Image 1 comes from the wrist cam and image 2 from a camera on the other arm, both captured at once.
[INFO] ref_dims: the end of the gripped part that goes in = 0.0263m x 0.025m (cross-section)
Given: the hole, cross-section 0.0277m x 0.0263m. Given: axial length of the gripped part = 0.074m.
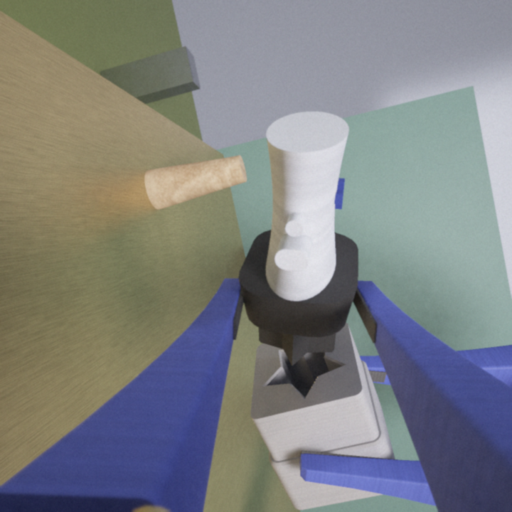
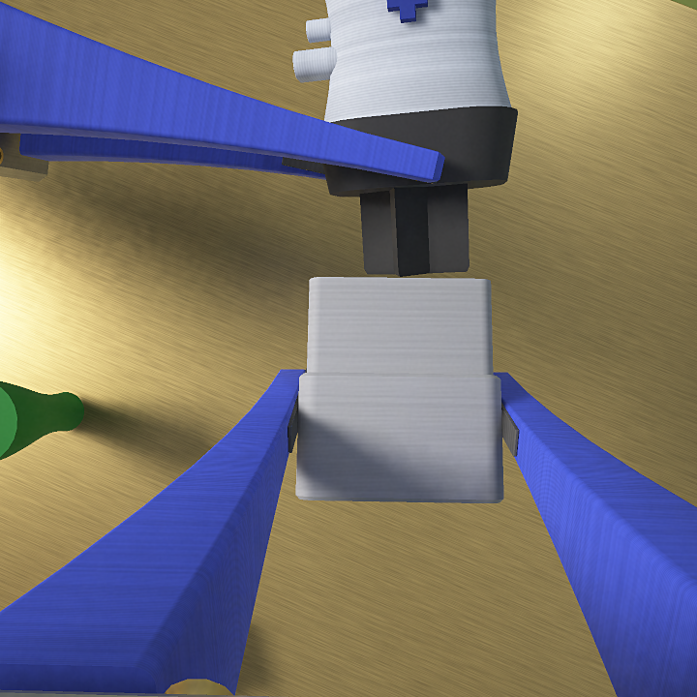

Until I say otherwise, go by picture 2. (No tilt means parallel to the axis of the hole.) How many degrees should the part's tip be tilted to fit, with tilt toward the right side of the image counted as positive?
-2.6°

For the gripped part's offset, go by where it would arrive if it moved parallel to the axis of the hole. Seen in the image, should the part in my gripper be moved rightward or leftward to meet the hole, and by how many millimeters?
Leftward, 6.2 mm

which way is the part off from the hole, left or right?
right

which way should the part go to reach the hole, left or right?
left

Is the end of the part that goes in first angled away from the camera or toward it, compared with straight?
away
